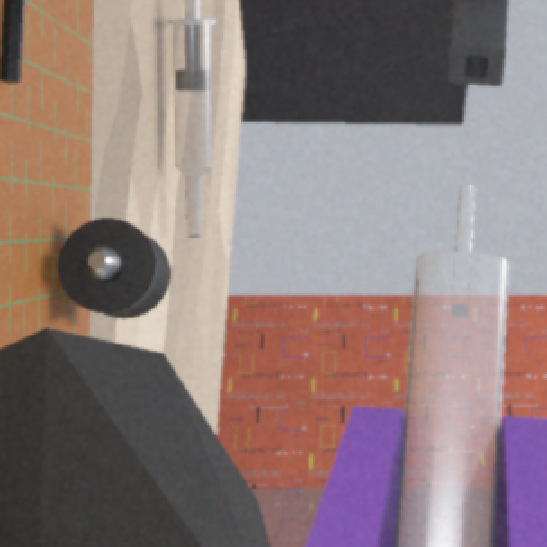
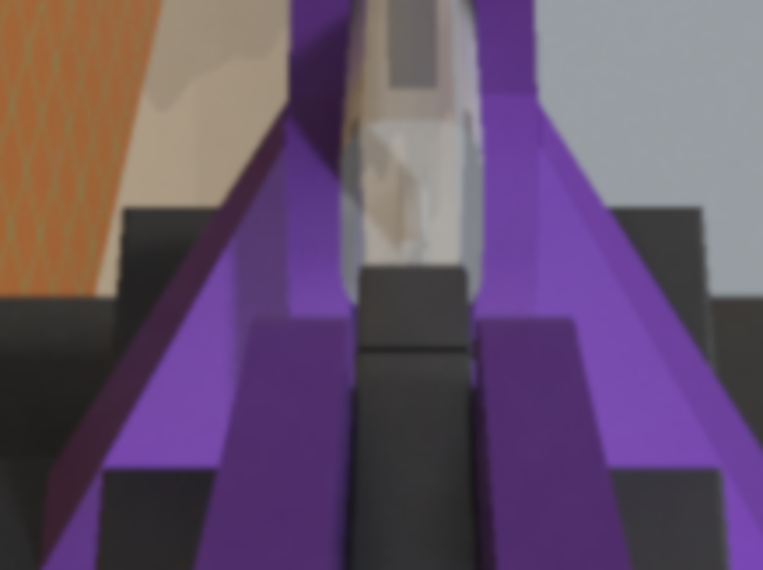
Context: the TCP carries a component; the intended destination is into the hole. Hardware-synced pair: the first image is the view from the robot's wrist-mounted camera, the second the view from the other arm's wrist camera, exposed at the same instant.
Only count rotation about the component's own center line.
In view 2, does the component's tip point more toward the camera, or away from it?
Toward
